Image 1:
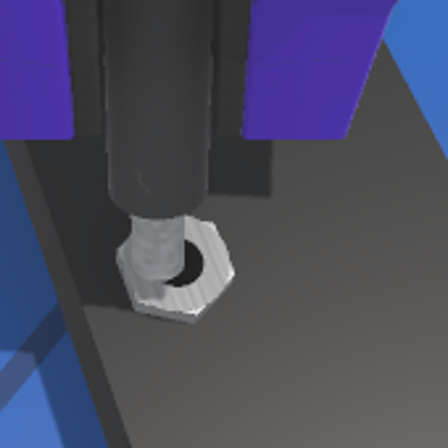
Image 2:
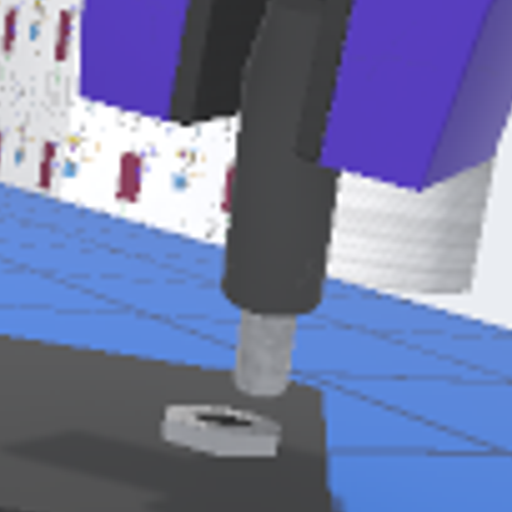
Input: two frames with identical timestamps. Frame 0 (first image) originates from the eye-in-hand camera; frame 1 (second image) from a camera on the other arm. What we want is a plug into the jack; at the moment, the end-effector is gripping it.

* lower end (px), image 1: [158, 268]
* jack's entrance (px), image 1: [176, 261]
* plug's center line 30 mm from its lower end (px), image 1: [158, 25]
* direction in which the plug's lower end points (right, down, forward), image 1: [0.00, 0.79, 0.61]
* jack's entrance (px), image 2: [223, 420]
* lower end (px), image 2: [259, 388]
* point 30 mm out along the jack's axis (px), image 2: [270, 116]
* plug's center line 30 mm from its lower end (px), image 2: [294, 105]
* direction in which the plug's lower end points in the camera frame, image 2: [-0.07, 0.83, 0.55]
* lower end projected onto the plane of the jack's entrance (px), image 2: [254, 421]
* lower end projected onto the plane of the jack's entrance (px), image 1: [154, 283]
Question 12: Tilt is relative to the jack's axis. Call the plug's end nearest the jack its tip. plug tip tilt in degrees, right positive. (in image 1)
10
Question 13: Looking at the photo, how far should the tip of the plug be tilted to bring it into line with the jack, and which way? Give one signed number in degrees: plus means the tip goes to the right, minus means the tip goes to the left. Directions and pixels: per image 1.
-10°
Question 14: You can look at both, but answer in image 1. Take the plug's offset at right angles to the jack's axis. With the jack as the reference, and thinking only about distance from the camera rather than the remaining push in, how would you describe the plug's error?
Closer to the camera than the target
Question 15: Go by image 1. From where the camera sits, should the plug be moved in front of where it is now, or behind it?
behind
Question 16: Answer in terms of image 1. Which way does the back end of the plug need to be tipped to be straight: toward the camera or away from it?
The back end needs to be tipped toward the camera.
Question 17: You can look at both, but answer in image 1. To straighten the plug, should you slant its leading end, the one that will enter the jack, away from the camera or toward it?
away
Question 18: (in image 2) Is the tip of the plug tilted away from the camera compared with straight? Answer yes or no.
yes
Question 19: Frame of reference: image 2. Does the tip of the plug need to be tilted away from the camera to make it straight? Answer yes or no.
no
